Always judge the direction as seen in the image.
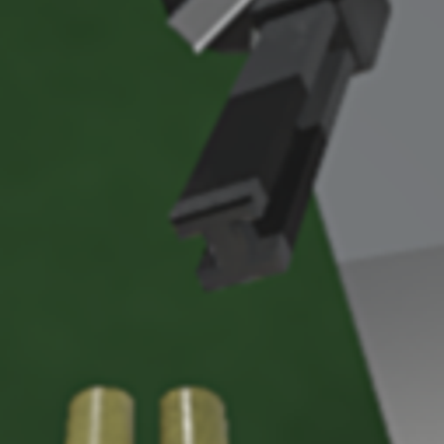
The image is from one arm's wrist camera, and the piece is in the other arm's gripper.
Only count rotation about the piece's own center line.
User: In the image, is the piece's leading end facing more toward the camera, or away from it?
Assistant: toward
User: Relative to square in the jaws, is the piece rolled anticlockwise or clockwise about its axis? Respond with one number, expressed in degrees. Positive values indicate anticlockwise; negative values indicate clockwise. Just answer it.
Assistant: -22.9
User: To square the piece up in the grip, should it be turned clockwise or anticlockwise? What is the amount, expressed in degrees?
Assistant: anticlockwise, 22.9°
